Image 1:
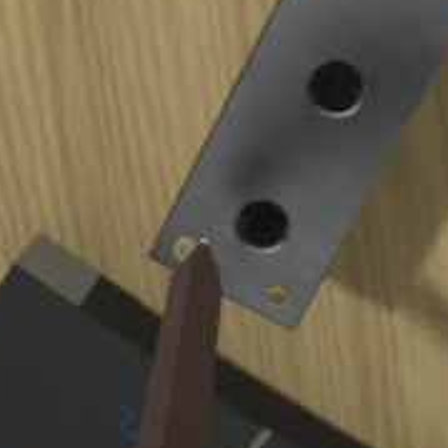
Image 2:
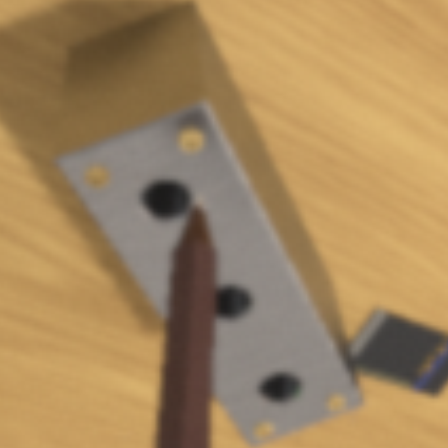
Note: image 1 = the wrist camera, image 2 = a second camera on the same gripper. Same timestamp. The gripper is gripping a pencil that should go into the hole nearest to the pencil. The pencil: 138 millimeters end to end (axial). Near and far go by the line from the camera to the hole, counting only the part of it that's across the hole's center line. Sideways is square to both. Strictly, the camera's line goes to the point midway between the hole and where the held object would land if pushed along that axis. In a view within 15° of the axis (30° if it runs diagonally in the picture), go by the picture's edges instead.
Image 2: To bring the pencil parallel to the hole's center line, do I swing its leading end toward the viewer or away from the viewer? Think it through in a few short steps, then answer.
Leading end at (198, 196)
50 mm back along its center line: (184, 420)
If it were straight, that would be at (216, 395)
The difference has a component of 24.6 px away from the viewer
At about 5.11 px/mm, that's 24.6 / 5.11 = 4.8 mm
Its tail end leans asin(4.8 / 50) = 6° that way, so its leading end points toward the viewer
=> Away
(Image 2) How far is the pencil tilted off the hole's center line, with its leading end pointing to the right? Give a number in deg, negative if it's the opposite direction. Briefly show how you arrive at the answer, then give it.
Leading end at (198, 196)
50 mm back along its center line: (184, 420)
If it were straight, that would be at (216, 395)
The difference has a component of 33.8 px to the left
At about 7.5 px/mm, that's 33.8 / 7.5 = 4.5 mm
Its tail end leans asin(4.5 / 50) = 5° that way, so its leading end points to the right
=> 5
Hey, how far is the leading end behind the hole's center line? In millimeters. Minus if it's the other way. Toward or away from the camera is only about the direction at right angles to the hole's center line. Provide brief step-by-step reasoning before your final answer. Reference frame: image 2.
Image 2: leading end at (198, 196), hole at (166, 201)
Image 1: leading end at (203, 240), hole at (262, 226)
Let g be the gap along the axis, d the offset away from image 2's camera, and s the offset to the right in image 2
s ≈ 5.8 mm
In image 2 it looks -0.9 mm out along the axis: 0.55 g + 0.84 d - 0.02 s = -0.9
In image 1 it looks 5.9 mm out along the axis: 0.4 g - 0.81 d - 0.43 s = 5.9
Solving: g = 8.2 mm, d = -6.3 mm
=> -6.3
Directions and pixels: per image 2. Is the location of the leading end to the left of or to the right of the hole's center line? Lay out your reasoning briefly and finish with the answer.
Leading end at (198, 196), hole at (166, 201)
Gap along the axis ≈ 8.2 mm
Pushed straight in, it lands at (196, 172)
Its miss has a component of 32.1 px to the right
Scale that way ≈ 5.57 px/mm
Offset = 32.1 / 5.57 = 5.8 mm
=> Right
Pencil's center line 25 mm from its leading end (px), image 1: (193, 306)
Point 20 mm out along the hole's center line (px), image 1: (242, 273)
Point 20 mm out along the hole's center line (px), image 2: (169, 266)
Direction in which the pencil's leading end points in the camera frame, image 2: [-0.12, -0.67, 0.73]
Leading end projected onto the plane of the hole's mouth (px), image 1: (213, 222)
